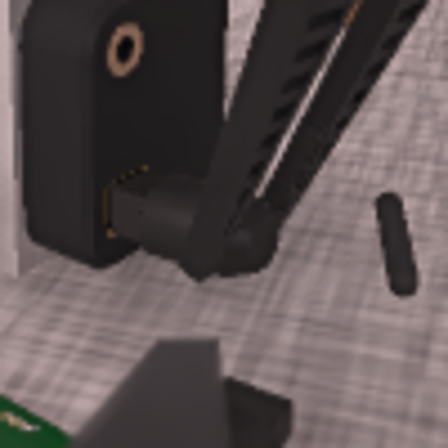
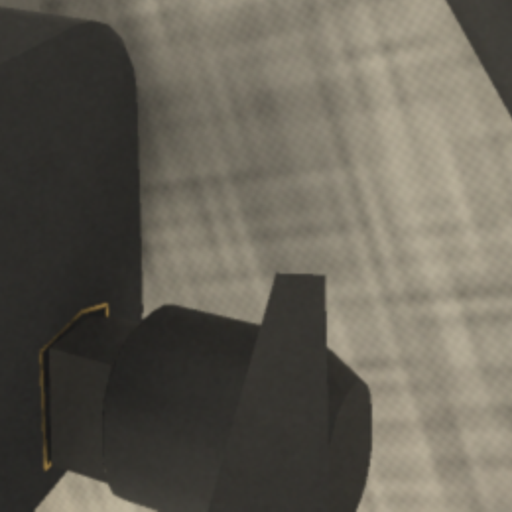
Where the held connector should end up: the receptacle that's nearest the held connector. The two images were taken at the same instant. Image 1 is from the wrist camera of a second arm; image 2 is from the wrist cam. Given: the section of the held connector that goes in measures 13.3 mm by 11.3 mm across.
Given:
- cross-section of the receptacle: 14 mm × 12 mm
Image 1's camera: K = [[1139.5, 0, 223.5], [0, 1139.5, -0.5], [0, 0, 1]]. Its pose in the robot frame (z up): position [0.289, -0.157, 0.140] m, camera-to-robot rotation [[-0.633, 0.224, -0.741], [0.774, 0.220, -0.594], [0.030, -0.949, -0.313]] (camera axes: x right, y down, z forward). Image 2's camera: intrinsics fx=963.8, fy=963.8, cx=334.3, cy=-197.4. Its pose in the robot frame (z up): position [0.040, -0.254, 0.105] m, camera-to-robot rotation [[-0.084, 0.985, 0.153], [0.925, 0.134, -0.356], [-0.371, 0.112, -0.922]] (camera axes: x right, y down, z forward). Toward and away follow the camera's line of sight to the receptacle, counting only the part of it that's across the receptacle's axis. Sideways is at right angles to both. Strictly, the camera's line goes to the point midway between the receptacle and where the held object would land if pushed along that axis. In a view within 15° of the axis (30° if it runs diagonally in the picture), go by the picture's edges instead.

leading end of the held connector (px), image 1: (126, 202)
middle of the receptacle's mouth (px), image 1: (124, 202)
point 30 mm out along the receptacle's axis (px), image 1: (238, 244)
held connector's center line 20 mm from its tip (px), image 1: (204, 225)
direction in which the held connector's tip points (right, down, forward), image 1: [-0.86, -0.15, 0.48]
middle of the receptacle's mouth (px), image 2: (77, 374)
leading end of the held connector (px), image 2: (81, 378)
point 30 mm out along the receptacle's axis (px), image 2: (309, 447)
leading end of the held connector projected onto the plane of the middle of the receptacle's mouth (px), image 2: (75, 376)
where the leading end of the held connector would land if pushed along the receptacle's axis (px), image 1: (124, 201)

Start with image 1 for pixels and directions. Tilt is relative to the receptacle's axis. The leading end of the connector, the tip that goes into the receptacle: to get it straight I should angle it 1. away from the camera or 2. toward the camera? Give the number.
1

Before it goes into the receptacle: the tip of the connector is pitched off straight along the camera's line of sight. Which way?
Toward the lens

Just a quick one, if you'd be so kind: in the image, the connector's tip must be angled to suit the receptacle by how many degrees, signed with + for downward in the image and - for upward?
-3.6°

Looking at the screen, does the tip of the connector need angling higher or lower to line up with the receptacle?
Higher

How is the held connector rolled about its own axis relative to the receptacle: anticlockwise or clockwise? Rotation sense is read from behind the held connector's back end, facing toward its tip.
clockwise

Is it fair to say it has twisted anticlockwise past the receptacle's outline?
No

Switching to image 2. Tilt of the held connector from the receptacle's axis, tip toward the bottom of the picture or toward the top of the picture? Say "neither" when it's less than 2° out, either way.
neither
